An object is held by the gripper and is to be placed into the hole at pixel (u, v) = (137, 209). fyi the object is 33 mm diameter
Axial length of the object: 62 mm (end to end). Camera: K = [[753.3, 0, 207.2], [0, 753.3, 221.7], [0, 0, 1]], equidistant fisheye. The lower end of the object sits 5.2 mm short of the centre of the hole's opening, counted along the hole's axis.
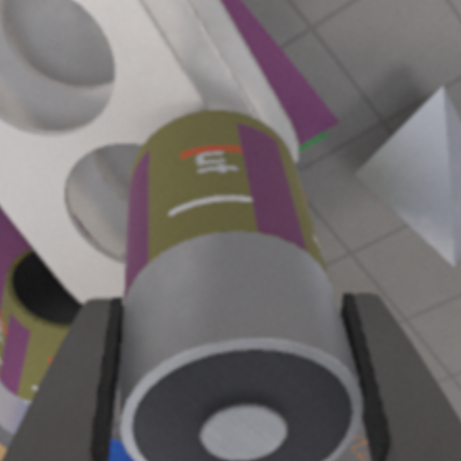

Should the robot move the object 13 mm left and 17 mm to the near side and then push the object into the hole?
Not yet. That move goes the wrong way. Tilt the object's tail end 12.6 degrees left and 7.1 degrees to the far side, pivoting on its tip. Shift the object 13 mm left and 17 mm to the far side. Then guide it straight in.
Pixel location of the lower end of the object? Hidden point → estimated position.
(213, 184)
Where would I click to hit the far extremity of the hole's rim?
(119, 262)
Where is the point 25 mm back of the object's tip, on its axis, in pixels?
(223, 262)
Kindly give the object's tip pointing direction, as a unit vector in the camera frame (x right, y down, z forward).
[-0.06, -0.57, 0.82]
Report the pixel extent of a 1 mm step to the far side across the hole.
3.6
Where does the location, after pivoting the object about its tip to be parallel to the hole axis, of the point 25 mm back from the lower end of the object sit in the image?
(186, 266)
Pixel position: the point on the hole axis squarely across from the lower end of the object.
(131, 224)
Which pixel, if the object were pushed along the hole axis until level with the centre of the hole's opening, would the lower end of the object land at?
(217, 169)
